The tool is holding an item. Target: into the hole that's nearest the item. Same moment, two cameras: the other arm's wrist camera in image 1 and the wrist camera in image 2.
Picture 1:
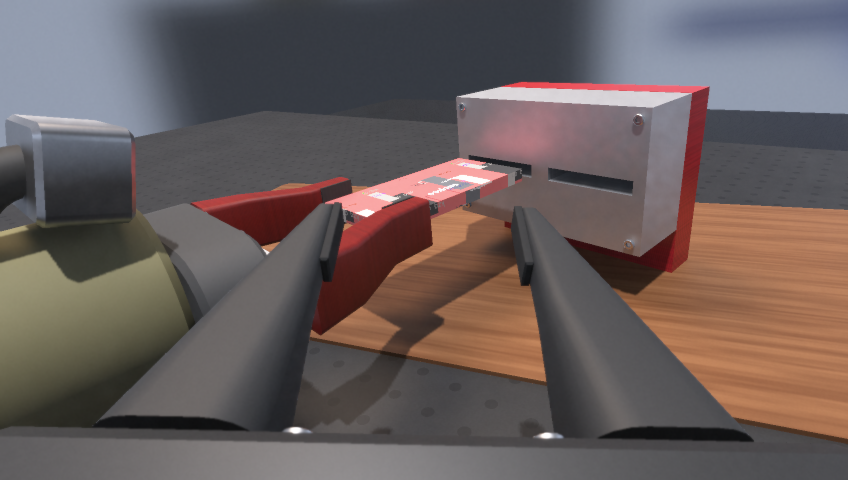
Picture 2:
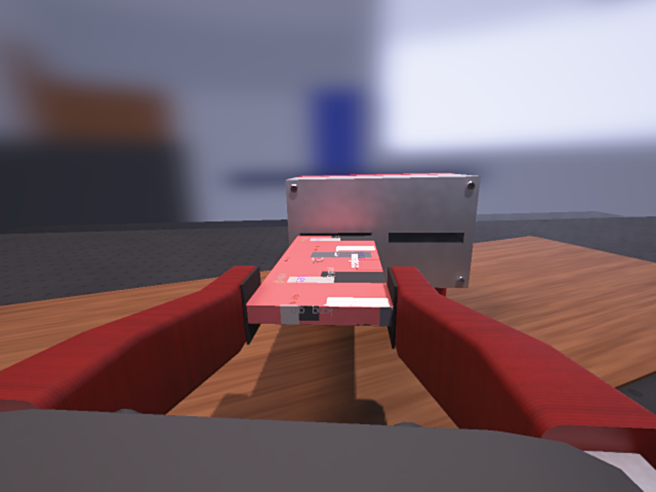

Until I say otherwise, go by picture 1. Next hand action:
It's lined up and straight, so guide it straight in.
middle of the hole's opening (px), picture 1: (498, 165)
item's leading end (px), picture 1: (489, 168)
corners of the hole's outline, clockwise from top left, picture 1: (468, 154), (531, 164), (531, 177), (468, 166)
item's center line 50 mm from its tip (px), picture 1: (426, 192)
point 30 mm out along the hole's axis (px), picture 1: (463, 178)
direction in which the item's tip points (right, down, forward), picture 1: [0.72, -0.32, 0.61]
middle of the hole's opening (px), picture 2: (335, 238)
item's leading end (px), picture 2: (334, 241)
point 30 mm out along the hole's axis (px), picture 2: (332, 251)
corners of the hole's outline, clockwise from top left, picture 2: (299, 233), (371, 232), (371, 243), (300, 243)
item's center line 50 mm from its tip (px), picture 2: (329, 267)
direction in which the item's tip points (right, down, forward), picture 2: [0.08, -0.26, 0.96]
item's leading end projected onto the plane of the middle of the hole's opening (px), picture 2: (335, 238)
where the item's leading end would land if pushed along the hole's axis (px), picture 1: (498, 165)
